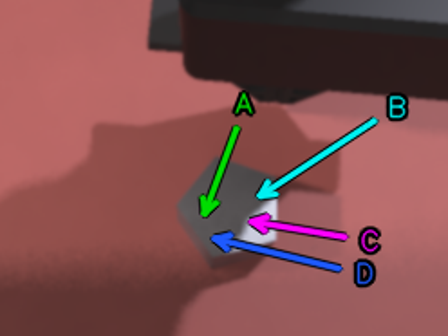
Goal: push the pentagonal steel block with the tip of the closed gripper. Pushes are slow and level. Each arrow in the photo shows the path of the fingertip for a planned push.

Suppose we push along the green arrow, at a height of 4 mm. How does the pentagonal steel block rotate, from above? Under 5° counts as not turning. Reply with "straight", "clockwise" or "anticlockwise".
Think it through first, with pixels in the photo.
The push goes from (236, 128) to (204, 213).
In the photo, it goes mostly down.
The center of mass is at (230, 214). Projected to the push's height, it's at (229, 219).
The push's line passes left of the center of mass.
Pushing down, left of the center of mass, turns it counterclockwise.
Answer: anticlockwise
